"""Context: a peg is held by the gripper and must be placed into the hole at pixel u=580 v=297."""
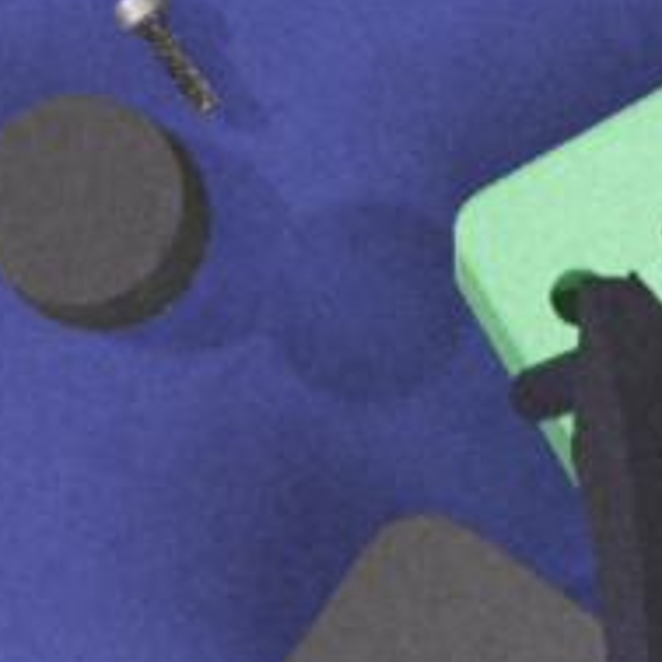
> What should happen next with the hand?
Swing the peg's upper end 9° left, pivoting on its leading end. Move the peg 6.7 mm right and 13.2 mm up in the image. Then push it straight in.

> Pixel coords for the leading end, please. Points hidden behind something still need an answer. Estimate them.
(537, 394)

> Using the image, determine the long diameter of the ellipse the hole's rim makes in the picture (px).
61

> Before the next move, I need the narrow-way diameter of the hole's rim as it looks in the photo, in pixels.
59

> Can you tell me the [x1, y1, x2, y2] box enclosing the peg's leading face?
[516, 372, 558, 415]

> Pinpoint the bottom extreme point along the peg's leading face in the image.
(537, 415)

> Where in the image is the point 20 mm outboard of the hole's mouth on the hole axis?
(591, 278)

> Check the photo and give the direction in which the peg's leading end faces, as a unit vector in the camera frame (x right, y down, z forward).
[-0.07, 0.20, 0.98]

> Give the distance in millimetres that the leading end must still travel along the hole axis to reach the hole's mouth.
Can't tell exactly from nearly end-on: about 11 to 39 mm. A look from the side would help.

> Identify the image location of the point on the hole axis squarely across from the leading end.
(600, 263)

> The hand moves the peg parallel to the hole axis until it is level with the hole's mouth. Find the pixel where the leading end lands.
(525, 411)

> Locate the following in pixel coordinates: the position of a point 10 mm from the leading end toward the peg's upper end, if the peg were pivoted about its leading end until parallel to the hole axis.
(541, 387)
